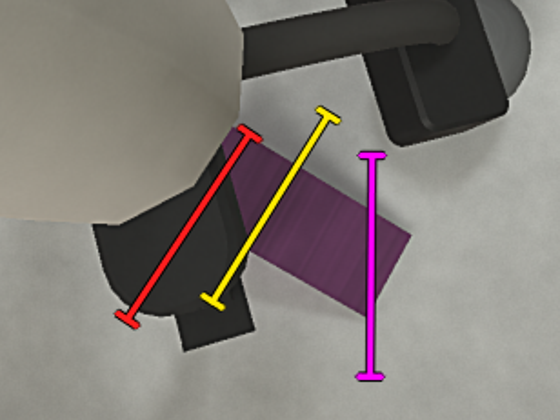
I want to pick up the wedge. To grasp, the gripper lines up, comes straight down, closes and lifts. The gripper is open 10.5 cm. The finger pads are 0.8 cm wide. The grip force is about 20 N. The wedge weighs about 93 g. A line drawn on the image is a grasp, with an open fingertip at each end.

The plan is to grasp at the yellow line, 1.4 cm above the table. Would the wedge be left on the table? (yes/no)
no
